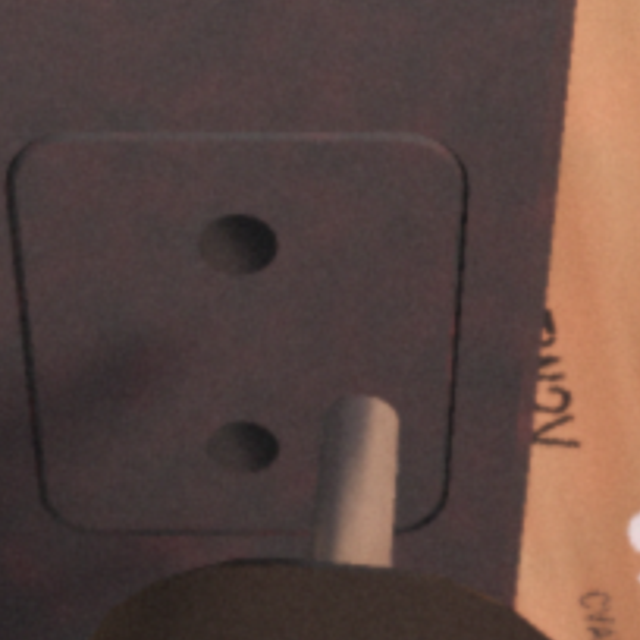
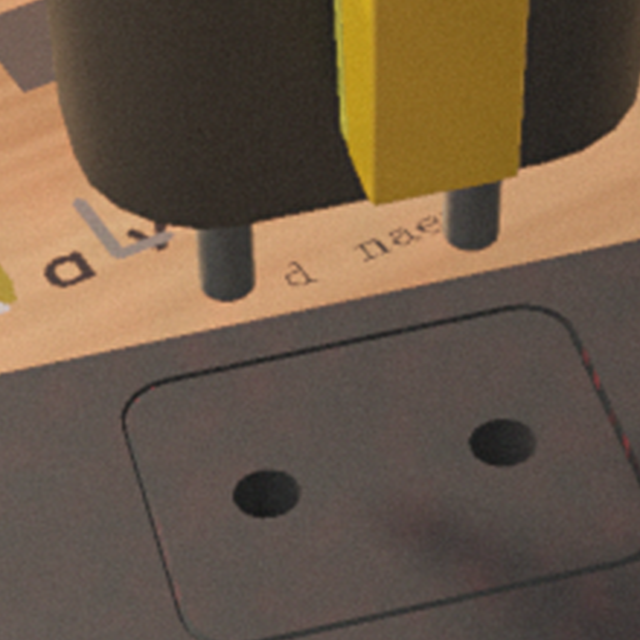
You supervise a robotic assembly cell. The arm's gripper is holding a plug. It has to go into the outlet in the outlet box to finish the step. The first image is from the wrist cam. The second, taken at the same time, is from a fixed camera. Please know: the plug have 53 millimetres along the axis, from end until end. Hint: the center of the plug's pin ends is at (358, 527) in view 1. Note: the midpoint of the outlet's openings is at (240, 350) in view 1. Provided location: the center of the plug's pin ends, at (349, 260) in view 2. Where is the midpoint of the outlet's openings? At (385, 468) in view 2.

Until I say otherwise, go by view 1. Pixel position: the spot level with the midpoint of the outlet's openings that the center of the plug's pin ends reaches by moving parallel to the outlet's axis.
(351, 348)
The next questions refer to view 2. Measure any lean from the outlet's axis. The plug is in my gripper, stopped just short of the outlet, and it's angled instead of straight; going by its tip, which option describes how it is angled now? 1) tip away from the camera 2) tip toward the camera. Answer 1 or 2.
1
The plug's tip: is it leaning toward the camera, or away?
away
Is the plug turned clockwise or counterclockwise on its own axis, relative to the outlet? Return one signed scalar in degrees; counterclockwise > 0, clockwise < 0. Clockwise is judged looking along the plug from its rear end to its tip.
0.0
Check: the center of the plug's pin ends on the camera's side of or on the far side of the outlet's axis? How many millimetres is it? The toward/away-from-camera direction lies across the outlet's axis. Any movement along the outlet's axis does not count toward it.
Far side, 7.4 mm
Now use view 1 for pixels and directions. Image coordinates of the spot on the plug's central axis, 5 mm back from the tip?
(352, 597)
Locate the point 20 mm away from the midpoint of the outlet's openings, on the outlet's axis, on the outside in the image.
(230, 601)
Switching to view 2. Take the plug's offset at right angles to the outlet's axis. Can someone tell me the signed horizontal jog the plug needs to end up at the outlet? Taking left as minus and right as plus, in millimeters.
+2.0 mm
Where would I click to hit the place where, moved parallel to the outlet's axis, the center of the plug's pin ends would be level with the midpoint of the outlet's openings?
(357, 403)
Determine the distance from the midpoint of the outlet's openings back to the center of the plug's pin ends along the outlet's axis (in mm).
15.0 mm
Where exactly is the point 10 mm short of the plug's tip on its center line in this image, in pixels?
(348, 165)
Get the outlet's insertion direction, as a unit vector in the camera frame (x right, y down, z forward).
[0.08, 0.66, 0.75]
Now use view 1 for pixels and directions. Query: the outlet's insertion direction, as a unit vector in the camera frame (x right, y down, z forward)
[0.00, -0.49, 0.87]
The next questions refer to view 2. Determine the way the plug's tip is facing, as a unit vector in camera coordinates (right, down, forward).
[0.05, 0.58, 0.81]
